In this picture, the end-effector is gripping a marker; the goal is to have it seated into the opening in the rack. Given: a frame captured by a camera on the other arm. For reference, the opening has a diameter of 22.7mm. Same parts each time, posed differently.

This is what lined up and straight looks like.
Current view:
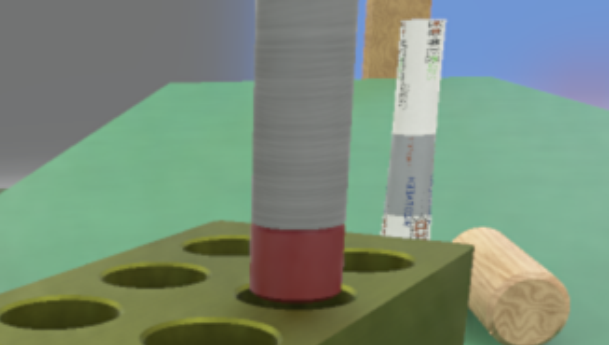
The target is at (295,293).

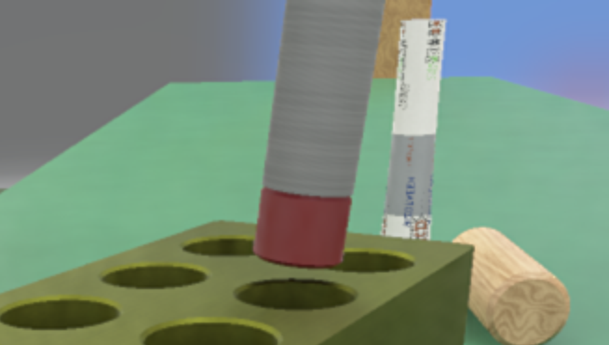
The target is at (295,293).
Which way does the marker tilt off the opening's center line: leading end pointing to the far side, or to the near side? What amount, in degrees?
2 deg to the near side
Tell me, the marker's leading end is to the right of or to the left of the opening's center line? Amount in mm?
0.1 mm right
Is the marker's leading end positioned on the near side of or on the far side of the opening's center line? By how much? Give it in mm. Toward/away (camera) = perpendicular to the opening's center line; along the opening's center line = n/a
7.8 mm to the far side
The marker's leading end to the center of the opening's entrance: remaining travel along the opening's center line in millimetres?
4.8 mm

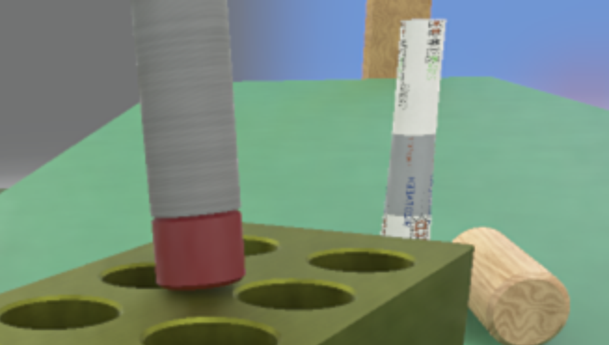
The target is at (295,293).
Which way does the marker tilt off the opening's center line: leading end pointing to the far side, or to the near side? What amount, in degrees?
6 deg to the near side
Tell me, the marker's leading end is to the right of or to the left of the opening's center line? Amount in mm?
18.3 mm left
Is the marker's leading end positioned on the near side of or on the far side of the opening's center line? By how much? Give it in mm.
3.0 mm to the far side
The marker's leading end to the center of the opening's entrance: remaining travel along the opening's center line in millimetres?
1.2 mm

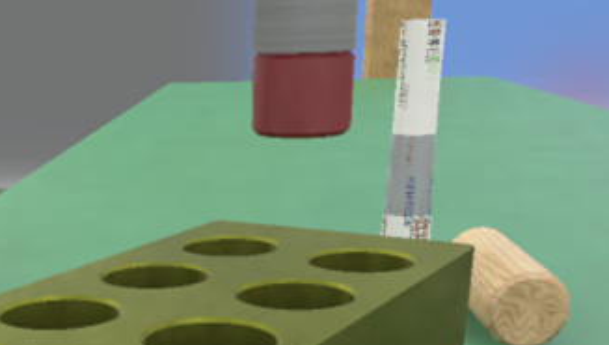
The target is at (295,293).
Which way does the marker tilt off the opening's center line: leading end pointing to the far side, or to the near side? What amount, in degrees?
0 deg
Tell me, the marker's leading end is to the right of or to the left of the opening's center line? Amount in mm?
0.1 mm left
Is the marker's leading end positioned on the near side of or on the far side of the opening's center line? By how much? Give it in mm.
1.9 mm to the near side
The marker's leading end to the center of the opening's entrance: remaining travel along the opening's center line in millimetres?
30.0 mm
